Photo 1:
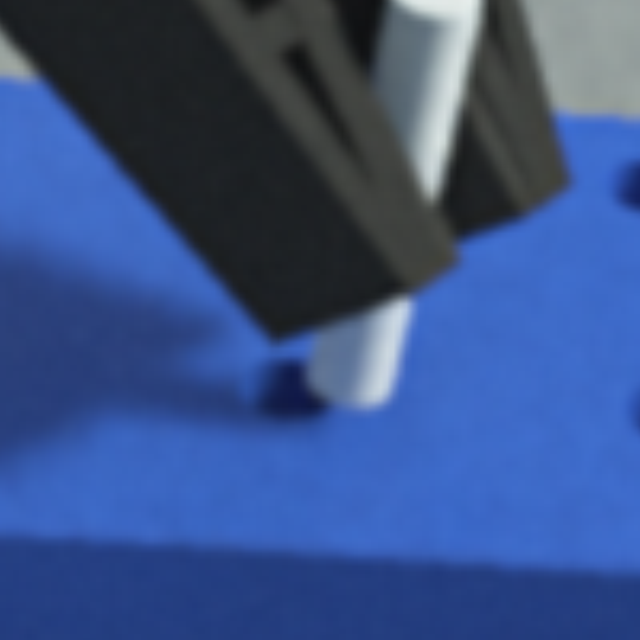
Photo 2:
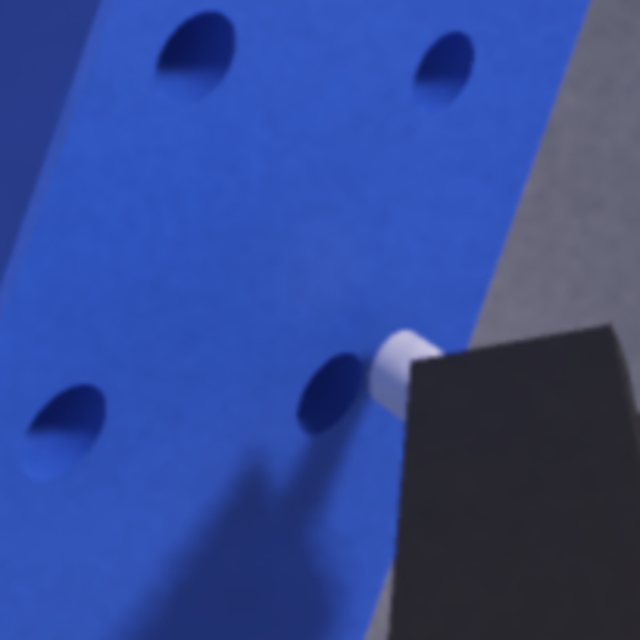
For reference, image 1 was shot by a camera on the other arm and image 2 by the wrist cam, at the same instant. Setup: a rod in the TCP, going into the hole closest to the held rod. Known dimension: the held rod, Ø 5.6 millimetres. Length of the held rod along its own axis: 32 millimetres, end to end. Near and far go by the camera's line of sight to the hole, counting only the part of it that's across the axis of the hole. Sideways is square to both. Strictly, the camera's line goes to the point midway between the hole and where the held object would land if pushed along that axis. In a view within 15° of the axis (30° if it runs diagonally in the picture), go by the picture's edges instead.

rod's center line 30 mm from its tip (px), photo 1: [432, 14]
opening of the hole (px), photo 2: [330, 393]
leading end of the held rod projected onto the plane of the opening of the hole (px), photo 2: [368, 344]
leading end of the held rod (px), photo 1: [348, 380]
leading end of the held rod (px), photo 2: [394, 366]
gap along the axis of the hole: 3.0 mm
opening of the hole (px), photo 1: [288, 388]
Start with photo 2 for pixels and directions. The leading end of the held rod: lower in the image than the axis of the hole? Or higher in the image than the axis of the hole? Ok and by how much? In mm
higher, 4.6 mm
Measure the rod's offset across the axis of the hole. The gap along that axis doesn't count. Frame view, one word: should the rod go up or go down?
down
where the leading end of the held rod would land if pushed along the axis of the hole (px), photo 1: [344, 415]
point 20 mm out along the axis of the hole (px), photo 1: [311, 149]
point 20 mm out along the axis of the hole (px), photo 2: [523, 568]
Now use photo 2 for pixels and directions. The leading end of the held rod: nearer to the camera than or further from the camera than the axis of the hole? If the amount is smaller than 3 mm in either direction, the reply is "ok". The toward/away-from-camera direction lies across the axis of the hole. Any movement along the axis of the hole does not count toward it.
ok
